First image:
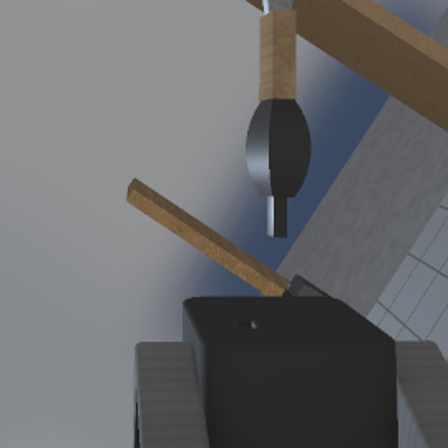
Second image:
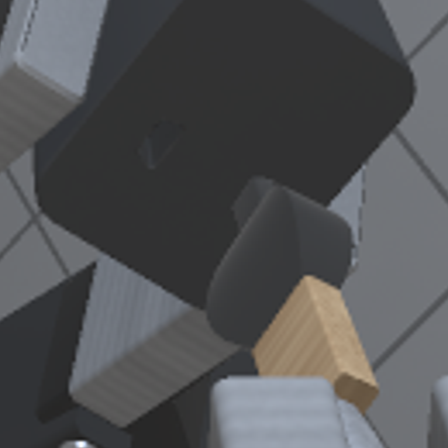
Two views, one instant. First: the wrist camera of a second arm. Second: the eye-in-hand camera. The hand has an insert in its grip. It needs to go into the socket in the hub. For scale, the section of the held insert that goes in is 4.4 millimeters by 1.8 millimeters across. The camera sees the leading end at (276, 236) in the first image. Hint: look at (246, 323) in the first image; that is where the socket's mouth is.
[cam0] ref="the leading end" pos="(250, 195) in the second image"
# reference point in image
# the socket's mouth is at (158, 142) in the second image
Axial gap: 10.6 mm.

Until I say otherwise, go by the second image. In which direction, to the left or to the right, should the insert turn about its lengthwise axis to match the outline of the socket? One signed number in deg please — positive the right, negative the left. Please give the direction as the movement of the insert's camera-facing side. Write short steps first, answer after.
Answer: Across its leading end, its midline runs from (237, 215) to (264, 175)
Matched to the socket, that would run from (235, 214) to (266, 176)
So it's rolled about 5° to the left
So: 5
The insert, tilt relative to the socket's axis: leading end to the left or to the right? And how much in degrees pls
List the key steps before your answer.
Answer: Leading end at (250, 195)
20 mm back along its center line: (299, 332)
If it were straight, that would be at (287, 337)
The difference has a component of 13.4 px to the right
At about 13.41 px/mm, that's 13.4 / 13.41 = 1.0 mm
Its back end leans asin(1.0 / 20) = 3° that way, so its leading end points to the left
So: left, 3°
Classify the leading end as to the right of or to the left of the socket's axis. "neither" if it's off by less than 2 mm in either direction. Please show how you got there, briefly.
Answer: Leading end at (250, 195), socket at (158, 142)
Gap along the axis ≈ 10.6 mm
Pushed straight in, it lands at (234, 132)
Its miss has a component of 76.2 px to the right
Scale that way ≈ 11.16 px/mm
Offset = 76.2 / 11.16 = 6.8 mm
So: right
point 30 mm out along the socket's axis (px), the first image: (243, 93)
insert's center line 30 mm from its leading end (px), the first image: (277, 19)
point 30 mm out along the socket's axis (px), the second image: (195, 344)
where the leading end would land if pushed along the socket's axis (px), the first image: (277, 315)
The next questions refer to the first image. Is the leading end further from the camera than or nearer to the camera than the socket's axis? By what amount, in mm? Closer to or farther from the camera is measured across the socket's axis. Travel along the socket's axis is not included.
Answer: further, 5.4 mm
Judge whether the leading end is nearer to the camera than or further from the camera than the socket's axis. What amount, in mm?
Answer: further, 5.4 mm
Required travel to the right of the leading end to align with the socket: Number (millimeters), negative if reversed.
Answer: -4.2
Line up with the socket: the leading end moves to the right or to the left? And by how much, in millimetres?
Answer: left, 4.2 mm
